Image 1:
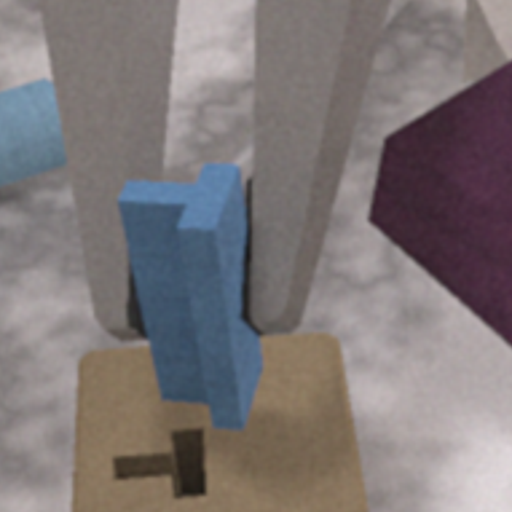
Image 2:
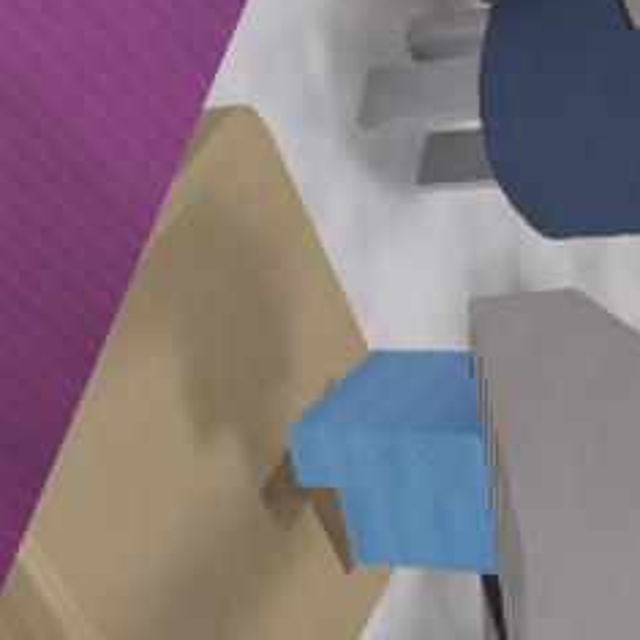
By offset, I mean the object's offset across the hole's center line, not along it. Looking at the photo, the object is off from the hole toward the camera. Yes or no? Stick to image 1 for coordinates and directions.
No

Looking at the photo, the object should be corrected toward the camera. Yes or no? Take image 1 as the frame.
Yes

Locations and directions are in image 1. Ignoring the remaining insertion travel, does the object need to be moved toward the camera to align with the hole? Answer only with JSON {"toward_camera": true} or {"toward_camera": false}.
{"toward_camera": true}

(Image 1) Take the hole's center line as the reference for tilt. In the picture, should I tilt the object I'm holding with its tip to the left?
Yes

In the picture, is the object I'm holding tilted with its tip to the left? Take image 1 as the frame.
No

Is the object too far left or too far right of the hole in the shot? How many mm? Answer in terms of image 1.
Right, 8.5 mm

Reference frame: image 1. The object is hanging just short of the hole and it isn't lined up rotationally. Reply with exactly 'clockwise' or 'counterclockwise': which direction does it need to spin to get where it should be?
counterclockwise

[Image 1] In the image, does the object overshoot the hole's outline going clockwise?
Yes.
